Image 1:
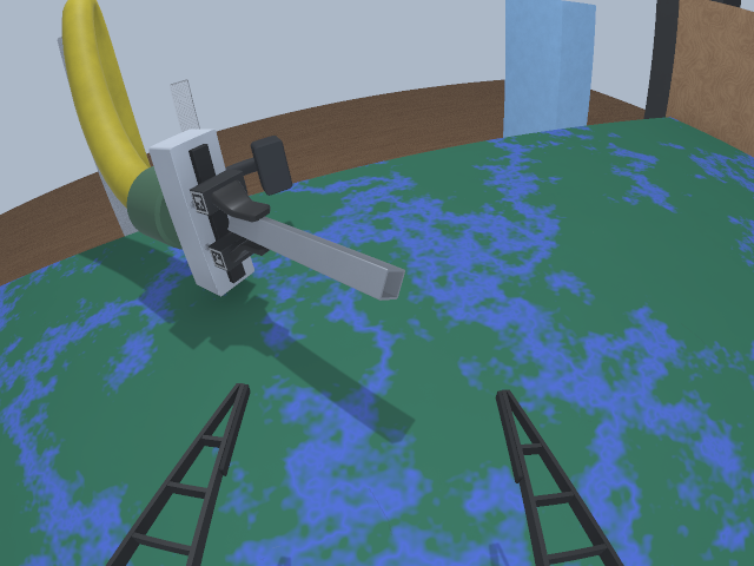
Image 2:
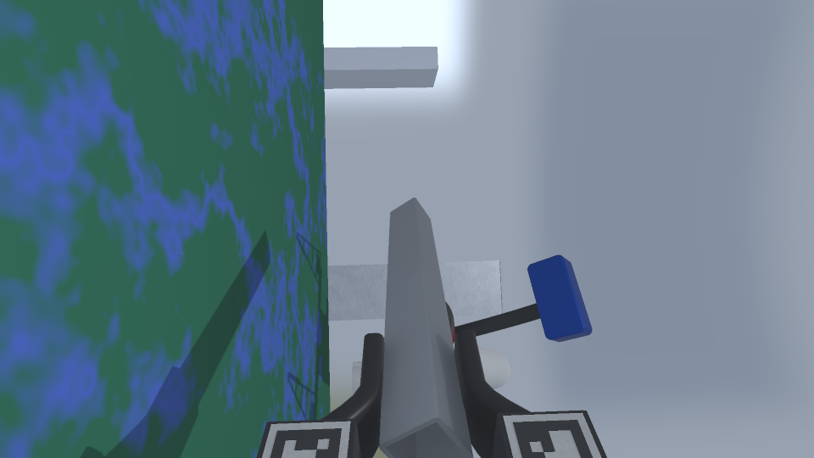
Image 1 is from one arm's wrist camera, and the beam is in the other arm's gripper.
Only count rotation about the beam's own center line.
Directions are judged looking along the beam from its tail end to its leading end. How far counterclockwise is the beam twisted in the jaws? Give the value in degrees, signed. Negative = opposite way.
31.5
